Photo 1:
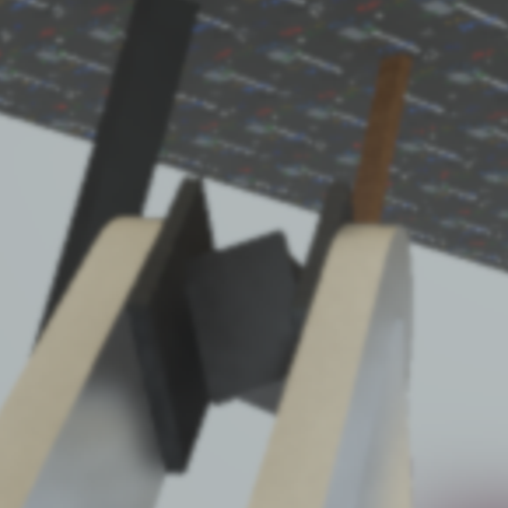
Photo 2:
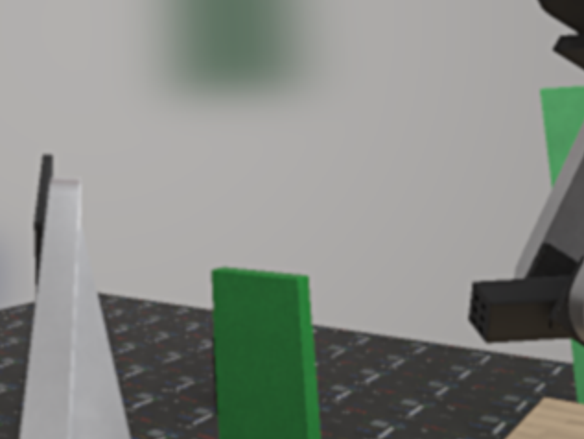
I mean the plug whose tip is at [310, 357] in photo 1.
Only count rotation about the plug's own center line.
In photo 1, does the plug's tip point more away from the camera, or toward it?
away
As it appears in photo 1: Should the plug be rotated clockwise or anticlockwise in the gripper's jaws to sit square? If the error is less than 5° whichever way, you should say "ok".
clockwise
